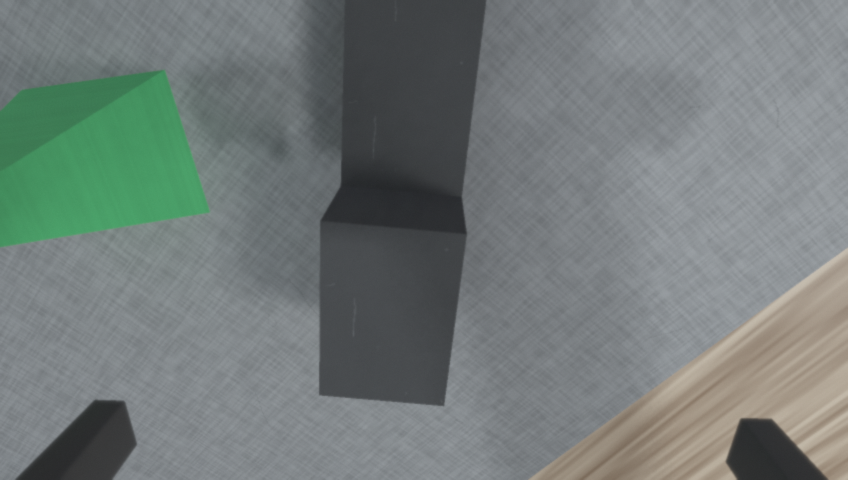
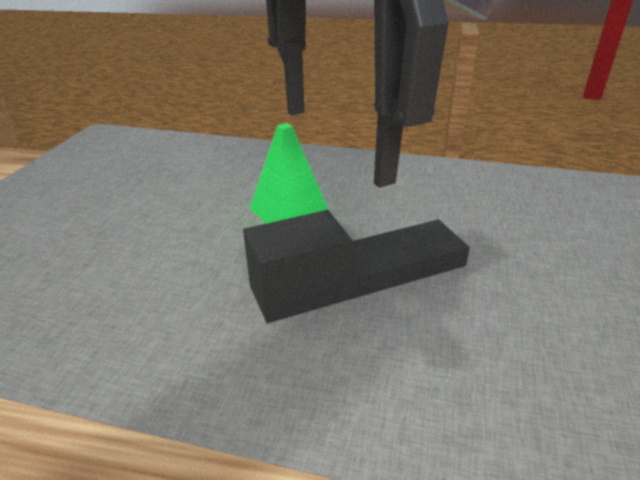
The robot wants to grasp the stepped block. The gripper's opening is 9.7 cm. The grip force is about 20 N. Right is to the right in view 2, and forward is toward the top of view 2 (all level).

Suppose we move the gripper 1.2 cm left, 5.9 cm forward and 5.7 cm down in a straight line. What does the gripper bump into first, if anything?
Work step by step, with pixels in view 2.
Path of the gripper's tip: (334, 143) to (315, 183)
Height above the table: 11.1 cm to 5.3 cm
After 7.0 cm, a finger hits the pyramid at (282, 149).
Answer: The pyramid
